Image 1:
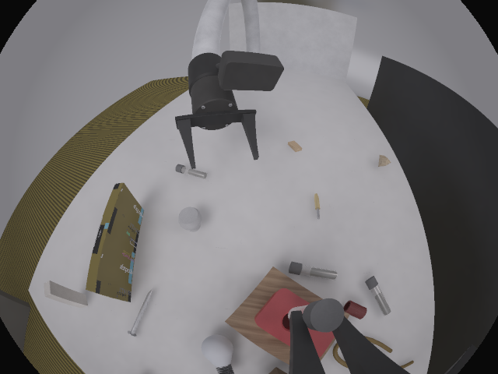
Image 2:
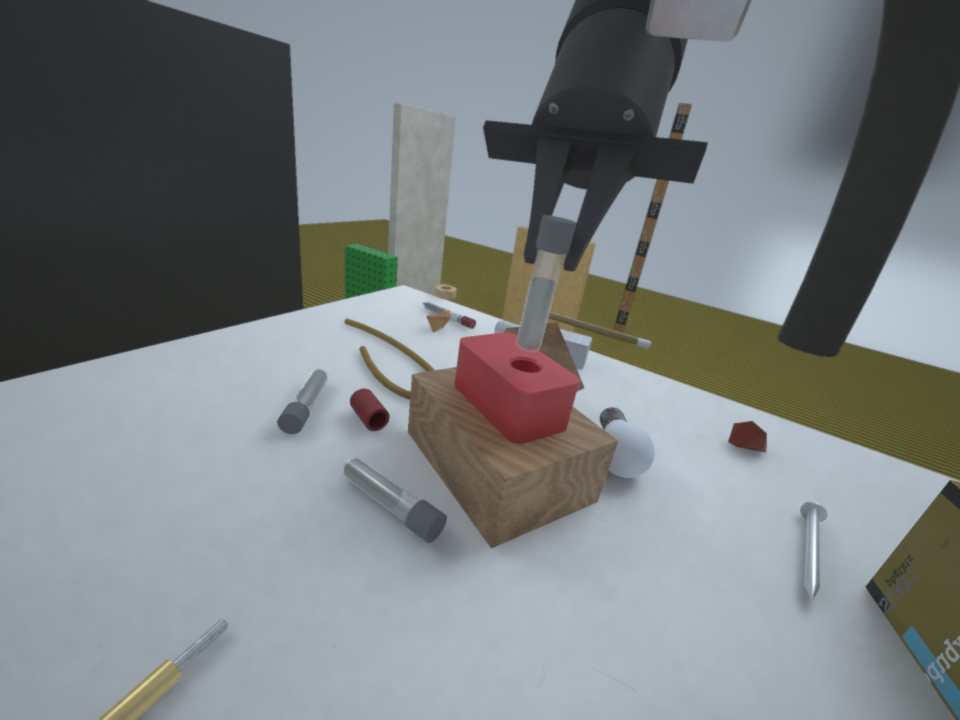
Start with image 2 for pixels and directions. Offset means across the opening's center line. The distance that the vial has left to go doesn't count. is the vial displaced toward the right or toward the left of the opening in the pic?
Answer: toward the left
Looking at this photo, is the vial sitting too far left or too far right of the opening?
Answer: It's sitting too far left.
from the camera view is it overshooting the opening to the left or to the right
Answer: to the left
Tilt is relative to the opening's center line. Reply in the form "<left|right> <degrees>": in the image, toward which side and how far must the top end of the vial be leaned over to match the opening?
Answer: left 2
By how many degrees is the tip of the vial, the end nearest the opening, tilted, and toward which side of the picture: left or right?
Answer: 2° to the left
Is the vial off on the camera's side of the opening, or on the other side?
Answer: the camera's side
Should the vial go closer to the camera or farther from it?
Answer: Farther
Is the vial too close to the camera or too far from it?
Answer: Too close
